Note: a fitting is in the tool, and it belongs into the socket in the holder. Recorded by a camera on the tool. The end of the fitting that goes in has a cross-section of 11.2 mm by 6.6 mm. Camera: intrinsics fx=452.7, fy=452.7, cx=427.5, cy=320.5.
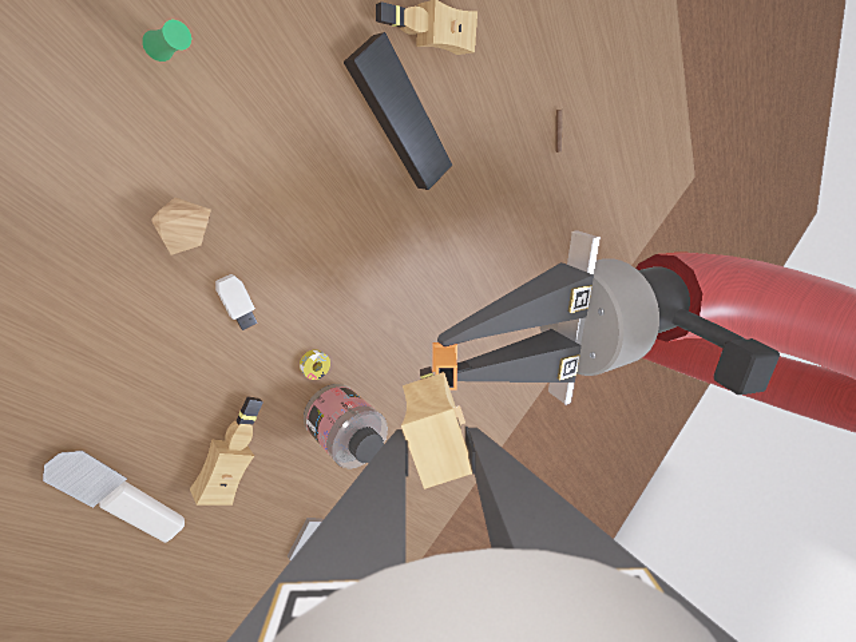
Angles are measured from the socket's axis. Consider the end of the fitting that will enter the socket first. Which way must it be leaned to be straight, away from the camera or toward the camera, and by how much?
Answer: Toward the camera, 14°

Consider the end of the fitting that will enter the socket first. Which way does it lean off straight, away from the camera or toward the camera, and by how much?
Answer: Away from the camera, 14°

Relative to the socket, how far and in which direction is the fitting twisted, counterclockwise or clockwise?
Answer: It's twisted 18° counterclockwise.

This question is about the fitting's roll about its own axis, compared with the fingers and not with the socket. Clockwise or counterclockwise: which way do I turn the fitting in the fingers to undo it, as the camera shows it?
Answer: clockwise

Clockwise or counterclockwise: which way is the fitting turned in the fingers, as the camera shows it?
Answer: counterclockwise

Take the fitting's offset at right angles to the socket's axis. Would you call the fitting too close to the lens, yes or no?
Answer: Yes

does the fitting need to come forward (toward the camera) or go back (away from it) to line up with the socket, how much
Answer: back, 4.9 mm

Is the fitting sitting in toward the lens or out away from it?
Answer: in

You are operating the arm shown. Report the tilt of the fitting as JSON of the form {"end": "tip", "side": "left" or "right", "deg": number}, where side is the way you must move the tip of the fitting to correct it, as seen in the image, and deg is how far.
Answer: {"end": "tip", "side": "right", "deg": 3}

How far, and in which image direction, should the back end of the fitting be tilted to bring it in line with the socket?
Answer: 3° to the left

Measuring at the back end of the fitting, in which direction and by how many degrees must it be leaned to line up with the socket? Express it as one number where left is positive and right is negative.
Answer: +3°

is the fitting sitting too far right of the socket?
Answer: no

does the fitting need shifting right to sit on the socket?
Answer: yes

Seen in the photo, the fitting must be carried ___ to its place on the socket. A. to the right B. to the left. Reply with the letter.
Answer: A
